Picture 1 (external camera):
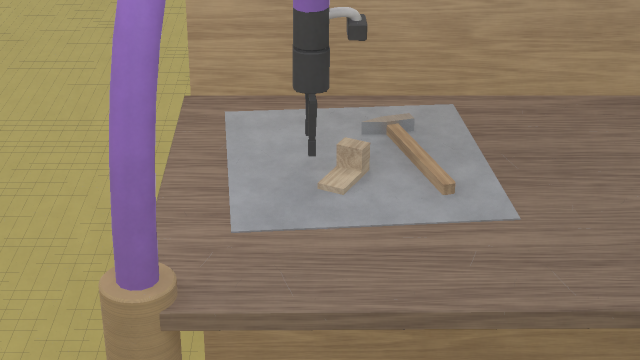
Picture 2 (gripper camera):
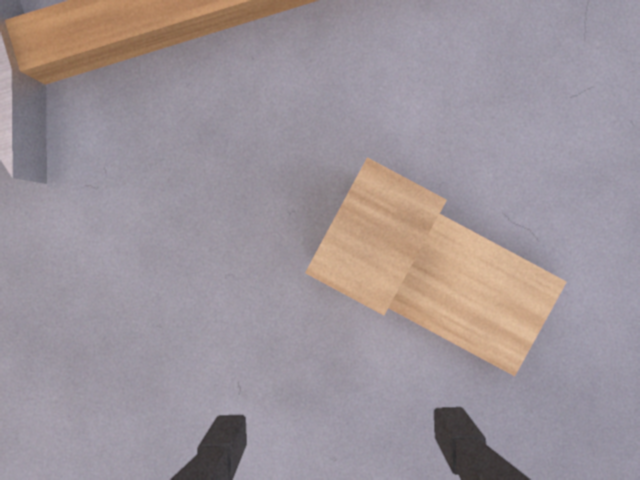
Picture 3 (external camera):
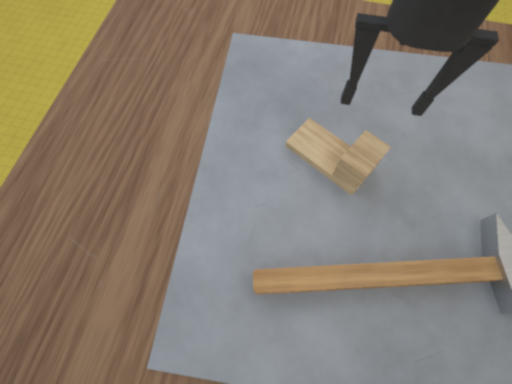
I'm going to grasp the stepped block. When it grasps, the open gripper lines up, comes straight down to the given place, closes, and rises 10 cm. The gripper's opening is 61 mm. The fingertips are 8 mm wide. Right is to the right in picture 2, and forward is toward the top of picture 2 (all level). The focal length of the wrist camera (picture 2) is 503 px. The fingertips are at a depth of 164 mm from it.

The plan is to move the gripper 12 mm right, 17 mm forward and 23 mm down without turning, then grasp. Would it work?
No.
